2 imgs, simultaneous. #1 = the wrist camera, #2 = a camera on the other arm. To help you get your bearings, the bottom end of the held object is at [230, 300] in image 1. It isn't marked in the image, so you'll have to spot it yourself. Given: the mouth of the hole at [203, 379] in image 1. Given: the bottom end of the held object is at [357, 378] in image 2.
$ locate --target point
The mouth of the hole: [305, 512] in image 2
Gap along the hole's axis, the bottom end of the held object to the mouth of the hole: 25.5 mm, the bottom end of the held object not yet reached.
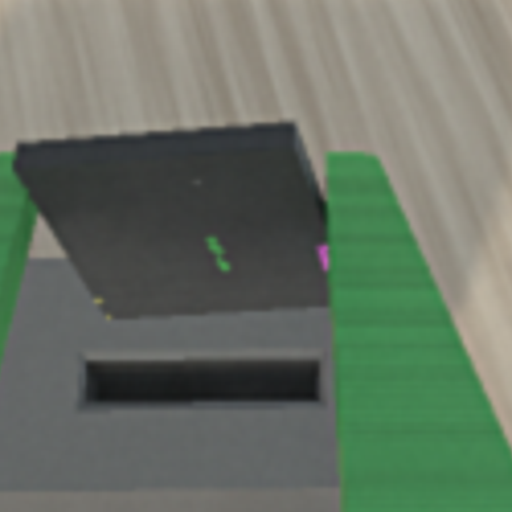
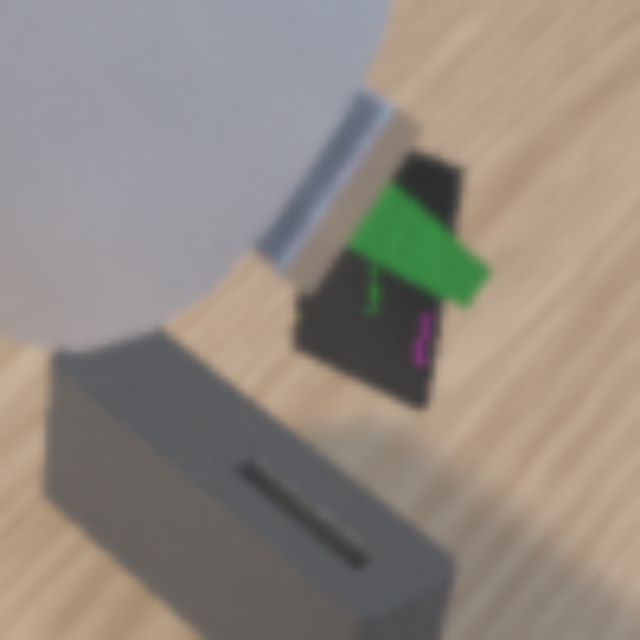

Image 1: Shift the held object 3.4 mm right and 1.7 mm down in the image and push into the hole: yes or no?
No. That move goes the wrong way. Swing the held object's top 10 degrees right and 7 degrees down in the image, pivoting on its leading end. Shift the held object 3.4 mm left and 1.7 mm down in the image. Then push it straight in.
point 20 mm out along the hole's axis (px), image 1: [195, 335]
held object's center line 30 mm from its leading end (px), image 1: [158, 155]
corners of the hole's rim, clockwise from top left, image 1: [86, 359], [320, 356], [321, 399], [83, 402]
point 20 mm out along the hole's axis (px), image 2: [325, 401]
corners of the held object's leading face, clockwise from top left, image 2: [290, 348], [301, 345], [429, 409], [417, 413]
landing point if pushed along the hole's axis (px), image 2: [330, 521]
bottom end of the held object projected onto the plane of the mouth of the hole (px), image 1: [235, 359]
